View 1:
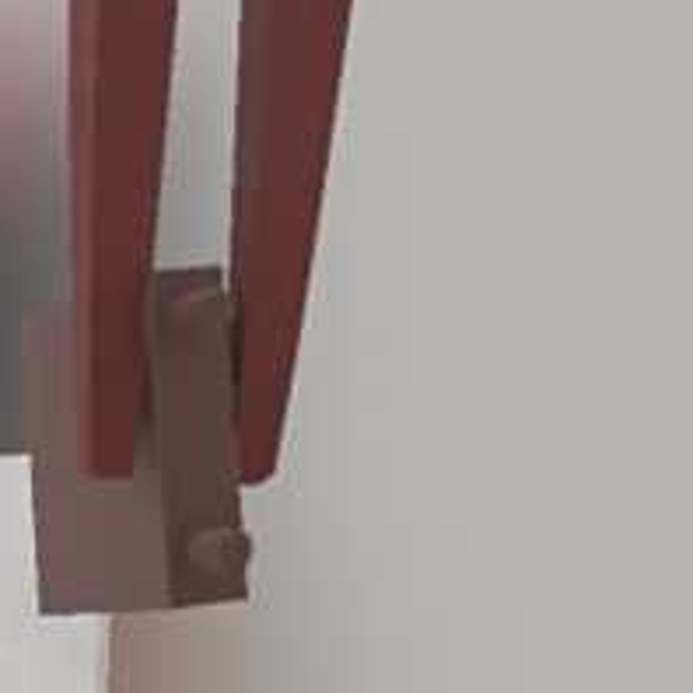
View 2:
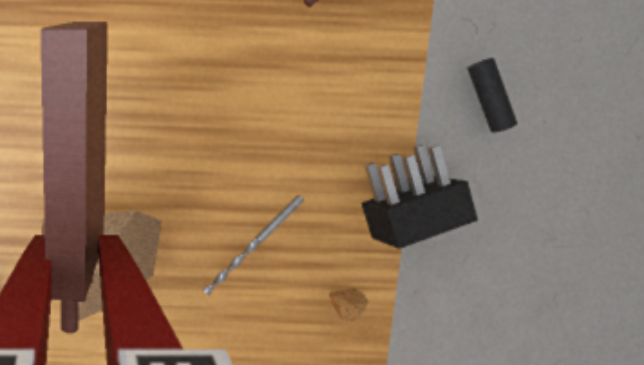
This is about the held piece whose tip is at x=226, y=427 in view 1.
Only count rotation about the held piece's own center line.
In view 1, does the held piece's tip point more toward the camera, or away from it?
Toward

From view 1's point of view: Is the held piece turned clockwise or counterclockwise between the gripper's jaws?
Counterclockwise
